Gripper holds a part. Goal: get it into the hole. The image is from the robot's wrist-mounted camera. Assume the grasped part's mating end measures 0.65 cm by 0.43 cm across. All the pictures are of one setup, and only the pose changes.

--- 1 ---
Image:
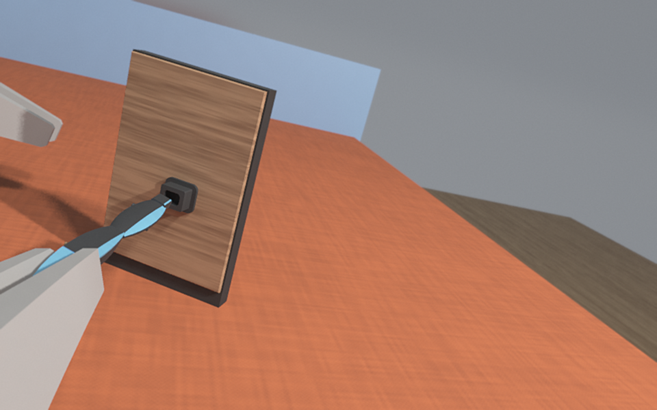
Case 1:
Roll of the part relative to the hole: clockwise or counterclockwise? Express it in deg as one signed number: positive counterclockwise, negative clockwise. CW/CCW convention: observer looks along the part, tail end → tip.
-16

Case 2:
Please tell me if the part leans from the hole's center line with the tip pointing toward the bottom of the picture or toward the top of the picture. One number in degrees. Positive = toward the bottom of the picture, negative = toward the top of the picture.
-7

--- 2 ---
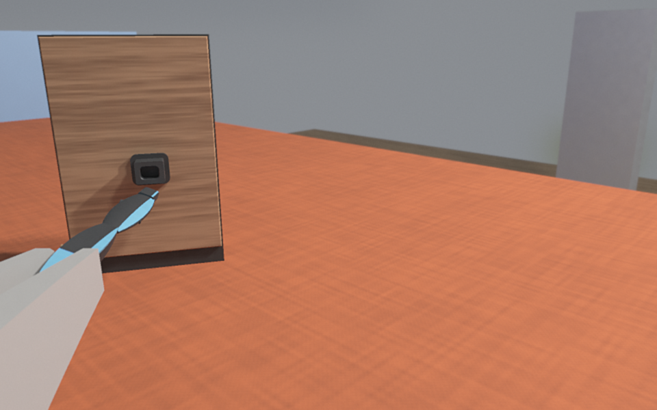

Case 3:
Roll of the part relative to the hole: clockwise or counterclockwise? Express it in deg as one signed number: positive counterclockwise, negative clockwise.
-22

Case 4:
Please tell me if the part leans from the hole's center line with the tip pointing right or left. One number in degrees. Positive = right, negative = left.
15

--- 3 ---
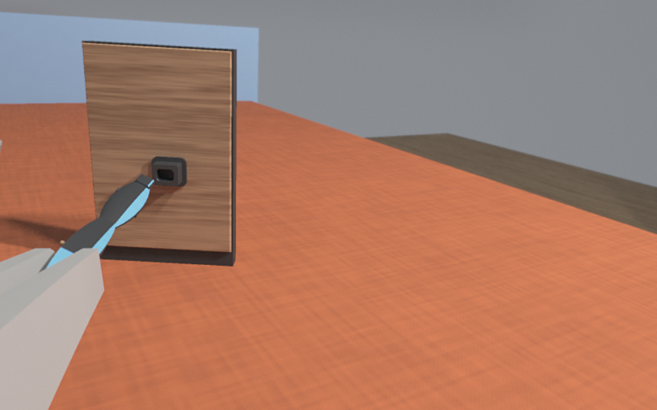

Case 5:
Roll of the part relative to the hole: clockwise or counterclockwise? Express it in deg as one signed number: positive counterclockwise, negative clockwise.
-28

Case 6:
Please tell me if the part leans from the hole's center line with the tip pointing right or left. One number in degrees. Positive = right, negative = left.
-1

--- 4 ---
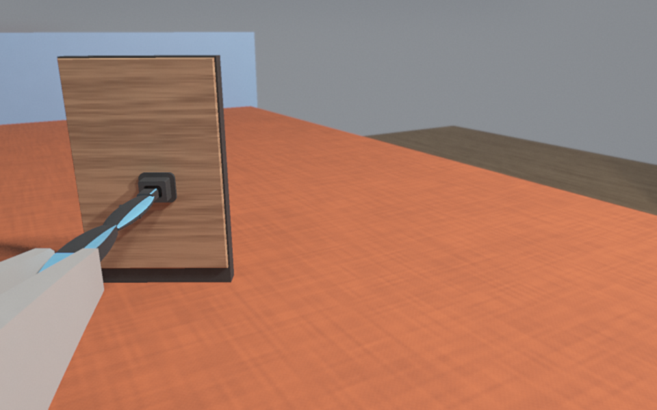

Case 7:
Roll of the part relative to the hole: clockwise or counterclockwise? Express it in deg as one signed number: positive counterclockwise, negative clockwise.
0

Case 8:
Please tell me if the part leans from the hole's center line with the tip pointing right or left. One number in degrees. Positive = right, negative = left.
0
